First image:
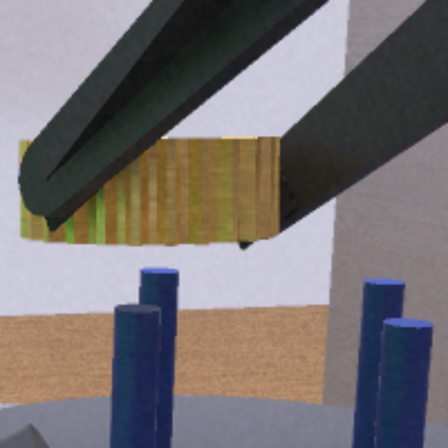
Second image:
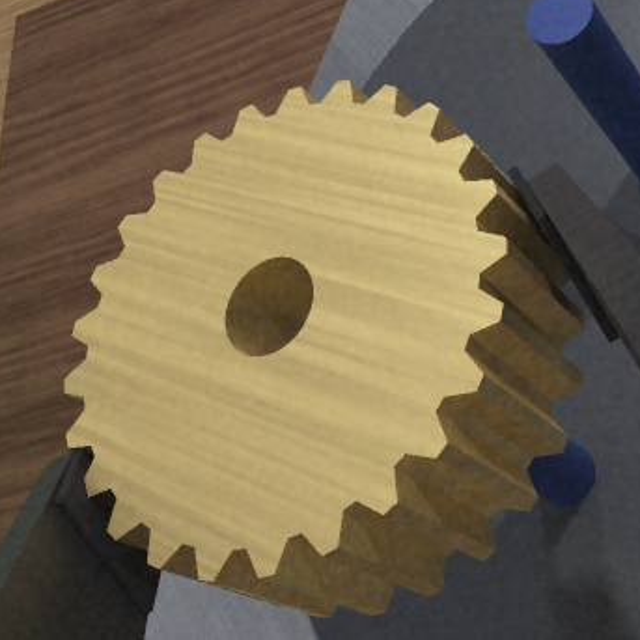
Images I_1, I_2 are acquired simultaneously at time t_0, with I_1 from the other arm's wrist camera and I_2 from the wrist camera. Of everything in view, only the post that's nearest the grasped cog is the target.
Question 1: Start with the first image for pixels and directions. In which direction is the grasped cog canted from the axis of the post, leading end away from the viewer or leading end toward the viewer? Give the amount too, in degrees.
2° toward
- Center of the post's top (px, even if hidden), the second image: (422, 389)
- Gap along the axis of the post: 15.9 mm
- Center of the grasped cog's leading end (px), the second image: (368, 369)
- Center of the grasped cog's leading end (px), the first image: (148, 235)
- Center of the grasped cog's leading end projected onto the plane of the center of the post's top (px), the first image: (145, 309)
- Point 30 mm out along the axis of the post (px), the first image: (143, 166)
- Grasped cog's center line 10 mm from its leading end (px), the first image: (148, 187)
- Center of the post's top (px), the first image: (137, 308)
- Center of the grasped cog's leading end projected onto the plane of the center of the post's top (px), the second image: (429, 404)
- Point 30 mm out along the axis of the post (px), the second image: (296, 315)
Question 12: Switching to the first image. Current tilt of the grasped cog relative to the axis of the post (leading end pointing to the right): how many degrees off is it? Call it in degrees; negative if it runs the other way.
2
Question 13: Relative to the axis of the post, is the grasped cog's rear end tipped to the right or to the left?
Left
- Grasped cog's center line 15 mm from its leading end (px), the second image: (296, 323)
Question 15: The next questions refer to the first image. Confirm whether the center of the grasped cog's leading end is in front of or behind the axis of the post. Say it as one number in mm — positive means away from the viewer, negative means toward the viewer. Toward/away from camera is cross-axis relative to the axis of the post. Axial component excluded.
-1.7
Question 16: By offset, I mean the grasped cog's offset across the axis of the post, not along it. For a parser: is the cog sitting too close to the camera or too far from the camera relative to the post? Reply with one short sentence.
It is too close to the camera.
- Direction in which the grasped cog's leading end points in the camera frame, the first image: [0.01, 0.99, 0.14]
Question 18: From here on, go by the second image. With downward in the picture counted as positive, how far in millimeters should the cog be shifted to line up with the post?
-1.2 mm
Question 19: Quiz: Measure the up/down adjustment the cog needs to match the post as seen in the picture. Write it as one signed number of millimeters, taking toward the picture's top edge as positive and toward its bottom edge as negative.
+1.2 mm
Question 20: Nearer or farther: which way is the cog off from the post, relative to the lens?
Nearer
